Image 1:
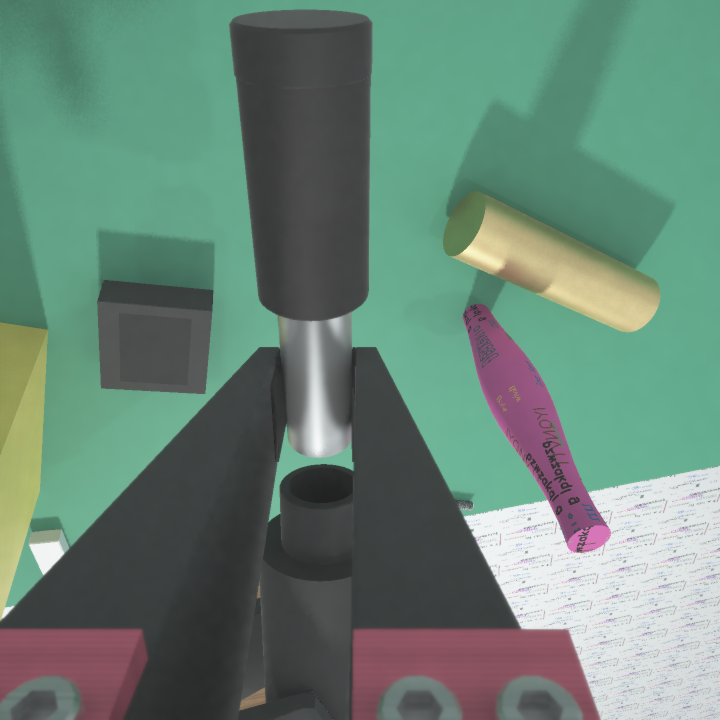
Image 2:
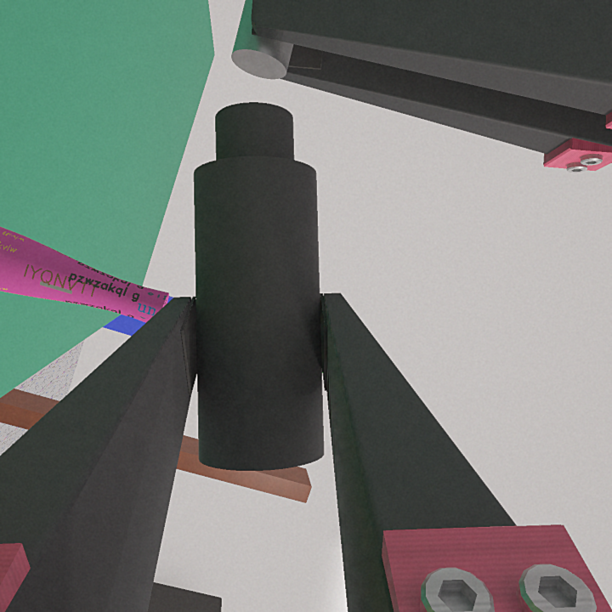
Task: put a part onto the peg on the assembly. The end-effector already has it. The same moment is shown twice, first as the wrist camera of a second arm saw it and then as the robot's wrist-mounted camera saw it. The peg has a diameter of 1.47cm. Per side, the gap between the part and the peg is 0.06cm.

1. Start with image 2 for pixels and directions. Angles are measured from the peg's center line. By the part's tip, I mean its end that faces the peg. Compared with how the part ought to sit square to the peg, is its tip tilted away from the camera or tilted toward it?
Away from the camera
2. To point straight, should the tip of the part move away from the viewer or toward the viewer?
toward
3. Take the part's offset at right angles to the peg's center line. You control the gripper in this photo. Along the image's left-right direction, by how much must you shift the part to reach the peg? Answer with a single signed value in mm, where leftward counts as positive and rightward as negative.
+2.1 mm
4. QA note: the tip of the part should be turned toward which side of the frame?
Right
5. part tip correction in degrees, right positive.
15
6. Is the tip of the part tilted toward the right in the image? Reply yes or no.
no
